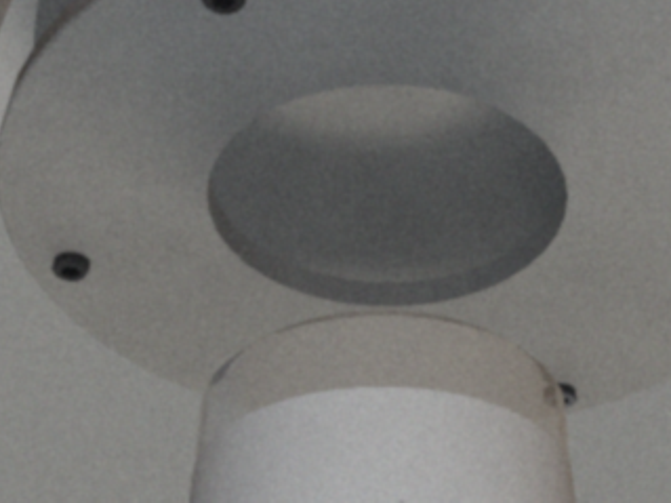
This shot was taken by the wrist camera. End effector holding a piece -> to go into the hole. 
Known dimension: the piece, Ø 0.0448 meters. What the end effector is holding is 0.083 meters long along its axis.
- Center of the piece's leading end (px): [383, 403]
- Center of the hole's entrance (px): [387, 205]
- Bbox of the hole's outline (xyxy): [207, 85, 566, 306]
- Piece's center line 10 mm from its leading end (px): [382, 482]
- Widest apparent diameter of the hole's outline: 359 px
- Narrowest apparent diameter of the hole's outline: 221 px
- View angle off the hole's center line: 53 degrees
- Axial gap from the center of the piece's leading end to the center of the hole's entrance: 31.8 mm
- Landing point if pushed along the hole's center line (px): [386, 193]
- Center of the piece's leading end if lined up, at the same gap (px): [384, 414]

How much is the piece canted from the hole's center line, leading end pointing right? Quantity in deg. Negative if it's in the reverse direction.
0

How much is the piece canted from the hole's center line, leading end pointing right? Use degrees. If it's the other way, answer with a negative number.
0

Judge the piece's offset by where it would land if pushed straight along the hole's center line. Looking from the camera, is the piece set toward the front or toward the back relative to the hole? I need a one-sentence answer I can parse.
It is set toward the front.

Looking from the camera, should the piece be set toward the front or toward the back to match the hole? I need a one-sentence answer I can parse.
It should be set toward the back.
